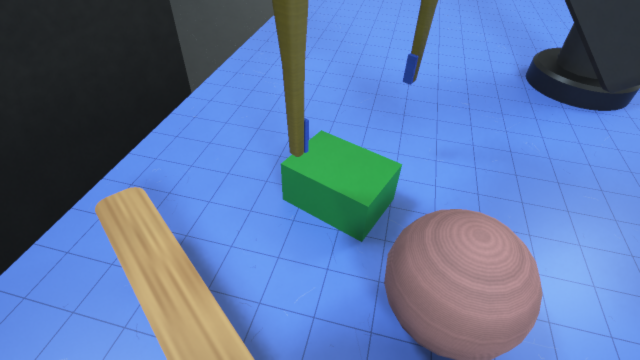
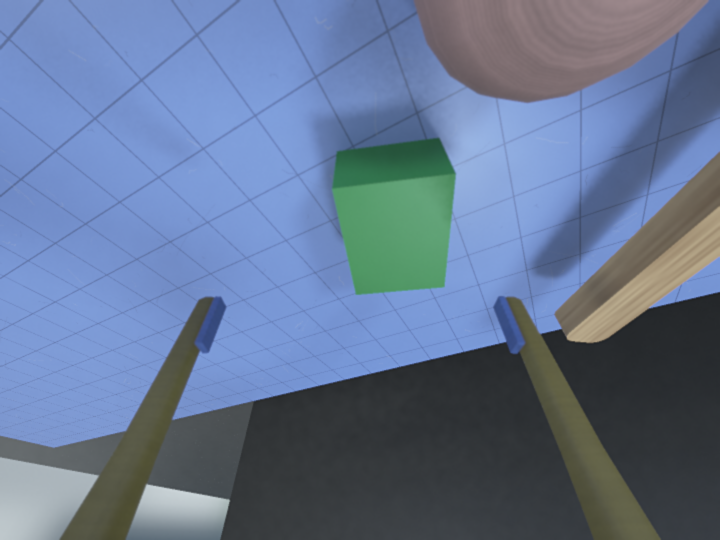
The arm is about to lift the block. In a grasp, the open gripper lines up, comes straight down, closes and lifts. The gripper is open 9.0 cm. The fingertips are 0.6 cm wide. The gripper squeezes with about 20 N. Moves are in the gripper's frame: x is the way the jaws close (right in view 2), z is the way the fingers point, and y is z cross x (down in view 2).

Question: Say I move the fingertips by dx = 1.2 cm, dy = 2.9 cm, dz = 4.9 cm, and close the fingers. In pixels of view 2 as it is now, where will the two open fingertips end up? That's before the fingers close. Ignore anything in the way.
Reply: (295, 262) and (469, 262)

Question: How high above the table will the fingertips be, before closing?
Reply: 0.8 cm

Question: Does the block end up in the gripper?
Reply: No.

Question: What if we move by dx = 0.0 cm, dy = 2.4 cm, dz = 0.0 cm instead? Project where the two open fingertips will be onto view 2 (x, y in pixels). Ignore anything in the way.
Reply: (244, 339) and (475, 339)

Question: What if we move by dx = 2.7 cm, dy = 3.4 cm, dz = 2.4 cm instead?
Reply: (321, 305) and (513, 305)

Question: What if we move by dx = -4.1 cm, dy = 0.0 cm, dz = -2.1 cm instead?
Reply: (56, 358) and (372, 357)

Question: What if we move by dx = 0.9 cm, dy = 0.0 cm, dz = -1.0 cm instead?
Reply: (244, 327) and (535, 327)

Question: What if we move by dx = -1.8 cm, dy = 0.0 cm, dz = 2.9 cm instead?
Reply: (202, 244) and (427, 244)

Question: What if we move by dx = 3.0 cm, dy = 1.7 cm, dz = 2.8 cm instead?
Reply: (325, 274) and (529, 274)

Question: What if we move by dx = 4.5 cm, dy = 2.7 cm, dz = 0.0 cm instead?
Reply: (360, 344) and (586, 344)
